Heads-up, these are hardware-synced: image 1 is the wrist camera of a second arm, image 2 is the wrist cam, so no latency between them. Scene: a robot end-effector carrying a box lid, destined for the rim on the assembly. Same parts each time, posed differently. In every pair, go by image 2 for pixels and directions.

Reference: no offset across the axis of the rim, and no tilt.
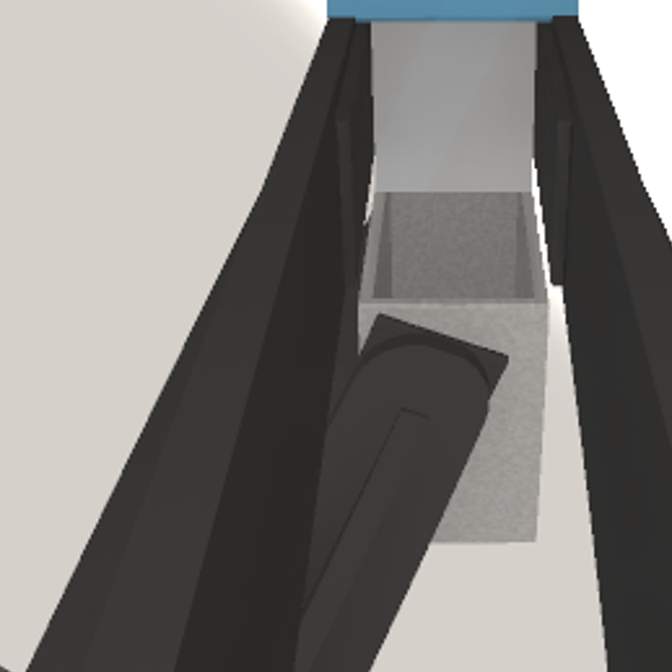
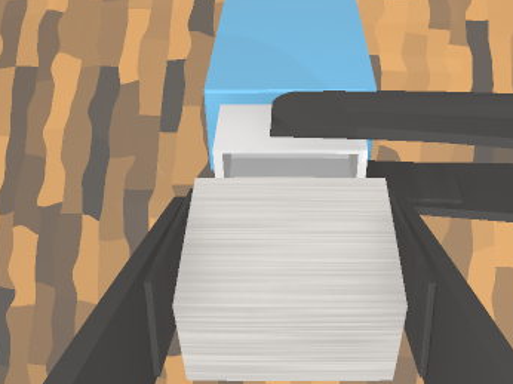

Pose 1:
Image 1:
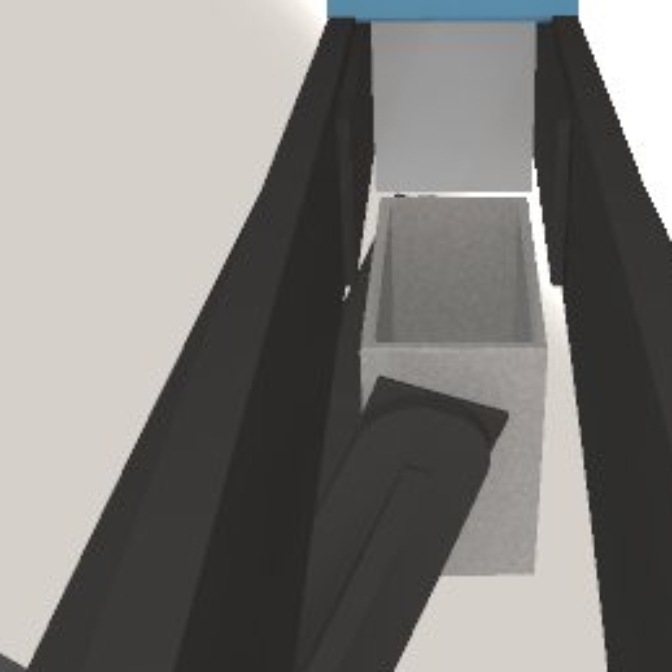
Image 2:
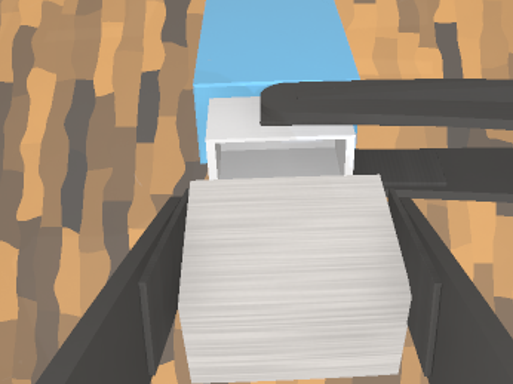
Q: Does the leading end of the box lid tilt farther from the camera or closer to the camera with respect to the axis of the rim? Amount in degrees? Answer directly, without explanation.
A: 0 deg

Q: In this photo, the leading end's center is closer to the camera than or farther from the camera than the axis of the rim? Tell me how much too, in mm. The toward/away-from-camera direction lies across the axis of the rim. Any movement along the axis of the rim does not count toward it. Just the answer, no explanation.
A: farther, 0.1 mm
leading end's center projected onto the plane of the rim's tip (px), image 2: (281, 166)
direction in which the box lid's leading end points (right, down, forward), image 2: [-0.05, -0.66, 0.75]

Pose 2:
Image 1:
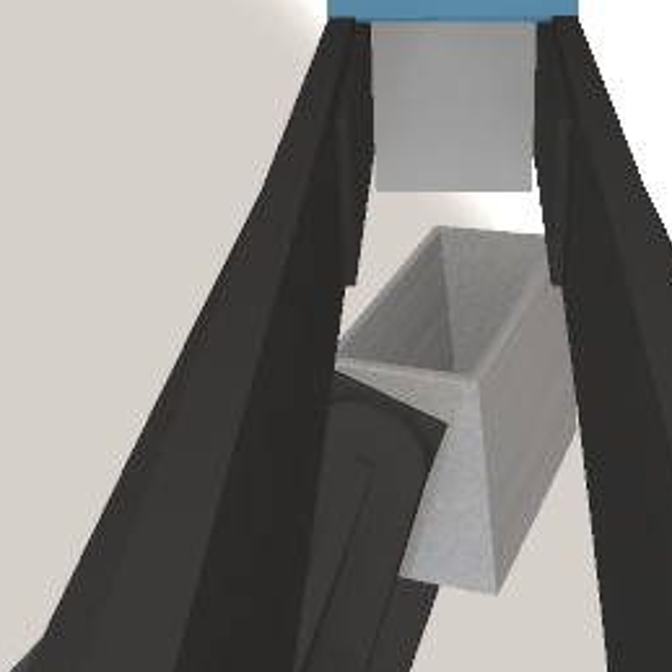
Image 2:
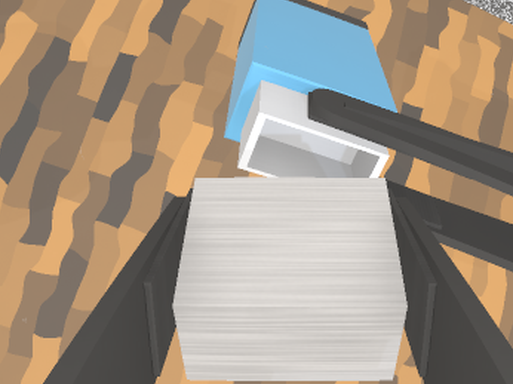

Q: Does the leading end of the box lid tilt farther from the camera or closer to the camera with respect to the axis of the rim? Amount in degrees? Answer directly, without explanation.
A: closer, 5 deg

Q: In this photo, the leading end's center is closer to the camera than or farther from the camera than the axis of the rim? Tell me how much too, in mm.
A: closer, 2.4 mm
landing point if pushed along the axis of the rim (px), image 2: (289, 153)
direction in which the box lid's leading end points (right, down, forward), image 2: [0.01, -0.68, 0.73]

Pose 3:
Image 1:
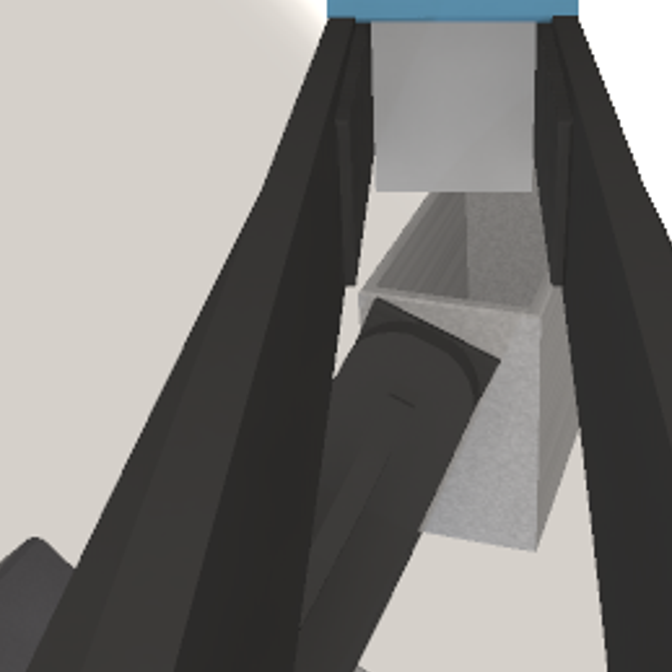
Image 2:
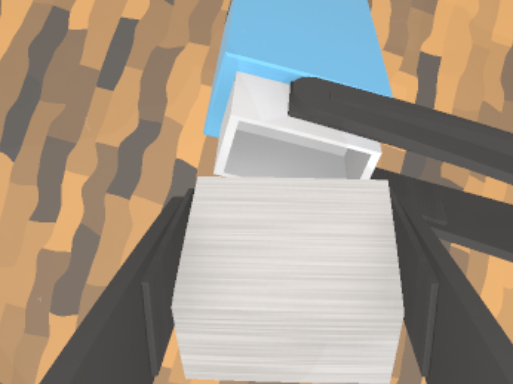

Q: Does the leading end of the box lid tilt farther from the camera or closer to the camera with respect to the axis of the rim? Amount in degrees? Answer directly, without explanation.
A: closer, 1 deg

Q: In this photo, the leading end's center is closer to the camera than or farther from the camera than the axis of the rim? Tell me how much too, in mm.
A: farther, 4.4 mm
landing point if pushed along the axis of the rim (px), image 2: (292, 180)
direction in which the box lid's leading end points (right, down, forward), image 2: [0.04, -0.70, 0.72]
